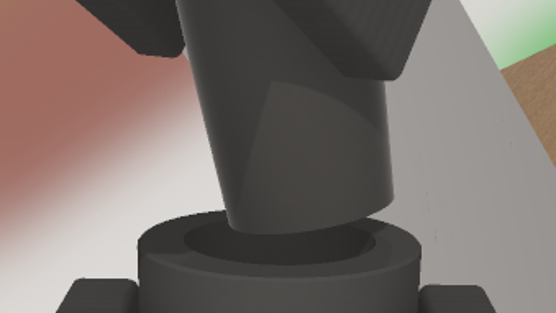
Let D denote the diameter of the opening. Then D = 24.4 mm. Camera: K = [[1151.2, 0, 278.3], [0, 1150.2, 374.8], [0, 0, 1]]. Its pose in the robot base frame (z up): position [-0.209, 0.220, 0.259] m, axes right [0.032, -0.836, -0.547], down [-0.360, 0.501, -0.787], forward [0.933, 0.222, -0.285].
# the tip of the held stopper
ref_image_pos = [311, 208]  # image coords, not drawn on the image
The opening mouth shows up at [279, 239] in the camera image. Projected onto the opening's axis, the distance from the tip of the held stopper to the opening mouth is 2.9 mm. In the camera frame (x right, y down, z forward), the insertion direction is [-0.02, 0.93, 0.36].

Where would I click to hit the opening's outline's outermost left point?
[183, 237]

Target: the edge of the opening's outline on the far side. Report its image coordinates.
[281, 216]

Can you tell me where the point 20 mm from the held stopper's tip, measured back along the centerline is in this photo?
[285, 51]

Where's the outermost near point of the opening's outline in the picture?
[277, 265]

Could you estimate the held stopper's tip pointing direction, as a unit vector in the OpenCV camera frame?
[0.17, 0.91, 0.37]

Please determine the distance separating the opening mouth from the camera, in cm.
14.7 cm

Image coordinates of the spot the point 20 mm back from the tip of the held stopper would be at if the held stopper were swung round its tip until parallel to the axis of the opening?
[315, 48]

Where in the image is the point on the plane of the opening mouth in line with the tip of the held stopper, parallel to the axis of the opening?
[310, 230]

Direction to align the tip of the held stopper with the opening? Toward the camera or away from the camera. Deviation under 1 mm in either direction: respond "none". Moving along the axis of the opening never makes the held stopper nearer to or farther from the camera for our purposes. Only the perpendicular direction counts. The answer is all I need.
toward

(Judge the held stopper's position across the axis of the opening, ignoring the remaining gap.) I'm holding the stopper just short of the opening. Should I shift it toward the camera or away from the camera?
I should shift it toward the camera.

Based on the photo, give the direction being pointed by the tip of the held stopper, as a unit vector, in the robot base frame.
[0.02, 0.40, -0.92]

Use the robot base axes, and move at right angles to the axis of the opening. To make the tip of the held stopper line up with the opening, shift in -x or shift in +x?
-x

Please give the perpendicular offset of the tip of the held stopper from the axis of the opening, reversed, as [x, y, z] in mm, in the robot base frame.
[-4.8, 3.2, 2.2]

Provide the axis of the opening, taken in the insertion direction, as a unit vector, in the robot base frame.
[0.00, 0.56, -0.83]
